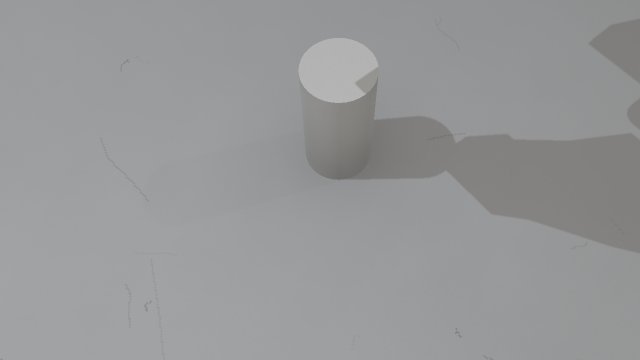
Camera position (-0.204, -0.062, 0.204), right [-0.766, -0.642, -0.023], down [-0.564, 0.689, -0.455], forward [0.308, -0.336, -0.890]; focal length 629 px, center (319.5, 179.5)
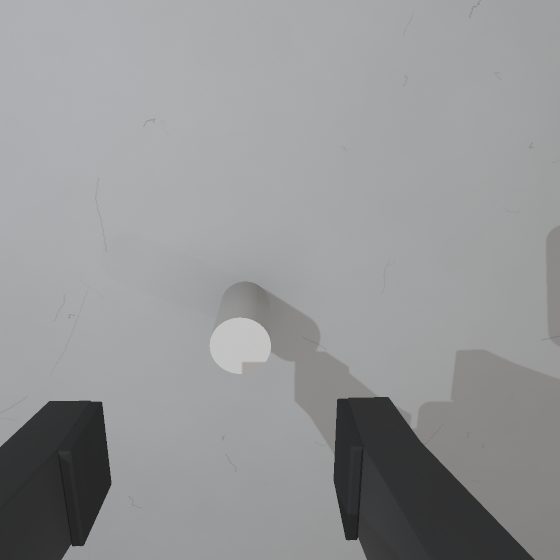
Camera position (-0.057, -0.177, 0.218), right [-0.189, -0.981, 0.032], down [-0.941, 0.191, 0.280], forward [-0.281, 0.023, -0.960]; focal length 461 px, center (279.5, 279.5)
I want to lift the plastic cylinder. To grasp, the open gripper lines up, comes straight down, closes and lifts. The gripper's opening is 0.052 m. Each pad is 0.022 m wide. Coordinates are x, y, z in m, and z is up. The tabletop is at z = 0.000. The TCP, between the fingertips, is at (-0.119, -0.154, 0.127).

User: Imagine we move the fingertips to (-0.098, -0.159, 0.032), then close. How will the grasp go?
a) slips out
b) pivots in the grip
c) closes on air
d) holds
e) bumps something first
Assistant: c

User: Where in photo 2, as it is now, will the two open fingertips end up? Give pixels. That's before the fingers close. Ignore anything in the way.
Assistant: (179, 255) and (305, 255)

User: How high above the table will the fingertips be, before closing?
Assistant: 0.032 m
